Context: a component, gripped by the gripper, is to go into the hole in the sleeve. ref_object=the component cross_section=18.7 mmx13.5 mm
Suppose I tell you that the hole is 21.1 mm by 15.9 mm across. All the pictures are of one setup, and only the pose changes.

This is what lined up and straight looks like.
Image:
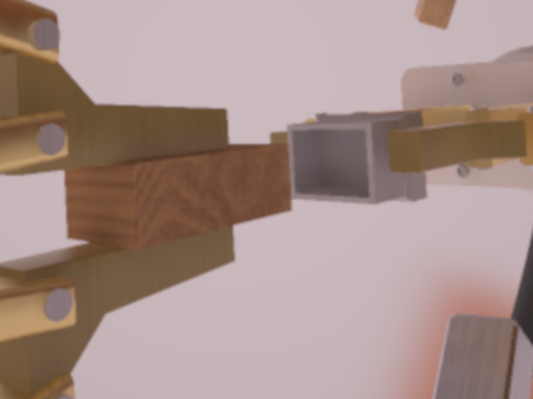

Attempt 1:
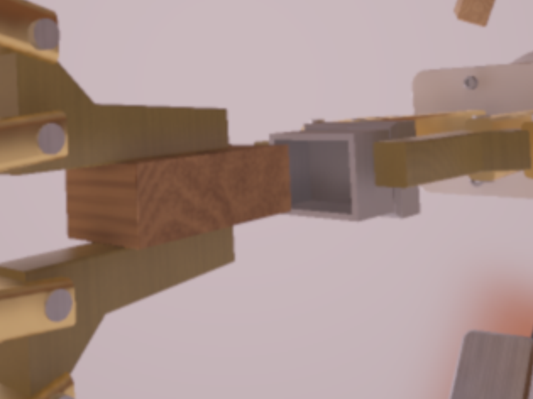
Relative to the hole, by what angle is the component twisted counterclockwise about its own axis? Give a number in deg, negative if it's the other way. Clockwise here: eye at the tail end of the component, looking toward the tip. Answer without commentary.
0

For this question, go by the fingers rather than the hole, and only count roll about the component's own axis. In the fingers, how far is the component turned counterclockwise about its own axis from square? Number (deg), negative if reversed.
0

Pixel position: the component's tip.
(254, 176)

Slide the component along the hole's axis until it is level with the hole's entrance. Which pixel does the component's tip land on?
(301, 168)

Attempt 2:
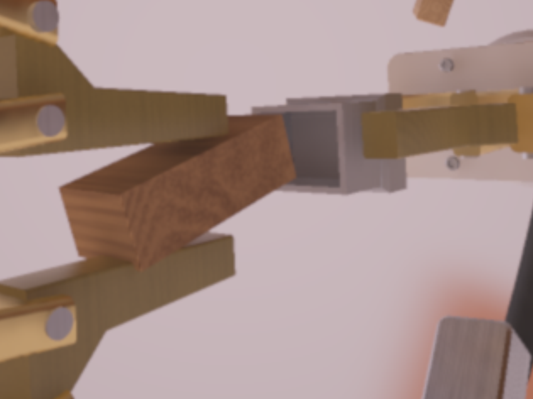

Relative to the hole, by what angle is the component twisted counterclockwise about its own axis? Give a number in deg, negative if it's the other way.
0

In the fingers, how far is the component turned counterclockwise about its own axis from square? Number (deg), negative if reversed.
-1

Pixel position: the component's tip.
(255, 144)

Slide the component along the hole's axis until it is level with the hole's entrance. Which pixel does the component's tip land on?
(281, 141)

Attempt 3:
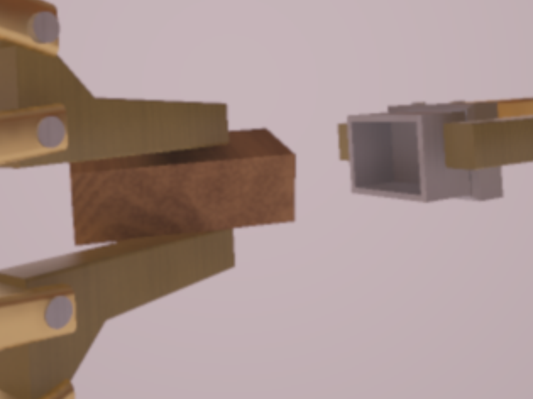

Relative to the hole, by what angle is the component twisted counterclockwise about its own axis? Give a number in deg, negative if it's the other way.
-13

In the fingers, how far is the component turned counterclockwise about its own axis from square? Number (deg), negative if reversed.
-14

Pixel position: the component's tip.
(280, 172)

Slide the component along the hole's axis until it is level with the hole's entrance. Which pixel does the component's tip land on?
(393, 157)

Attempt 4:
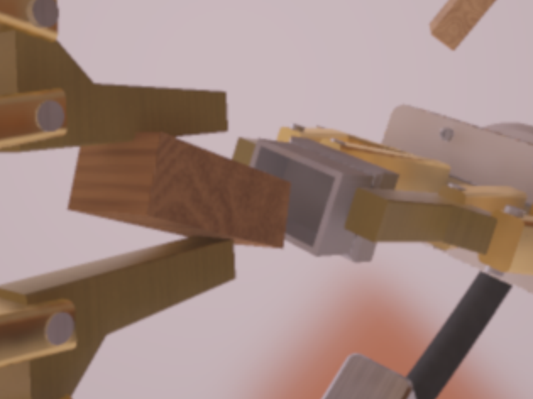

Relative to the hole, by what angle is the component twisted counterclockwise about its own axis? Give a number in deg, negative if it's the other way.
19

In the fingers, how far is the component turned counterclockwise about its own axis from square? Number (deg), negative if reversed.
0

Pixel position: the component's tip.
(249, 213)

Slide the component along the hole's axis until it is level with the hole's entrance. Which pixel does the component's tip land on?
(280, 213)

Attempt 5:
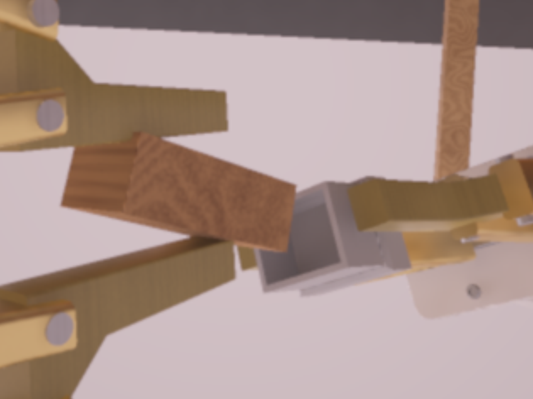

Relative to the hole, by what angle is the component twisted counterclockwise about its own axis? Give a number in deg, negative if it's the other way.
-20

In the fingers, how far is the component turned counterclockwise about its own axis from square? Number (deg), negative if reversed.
1

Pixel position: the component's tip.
(257, 215)

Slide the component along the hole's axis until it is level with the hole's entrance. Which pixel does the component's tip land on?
(296, 216)
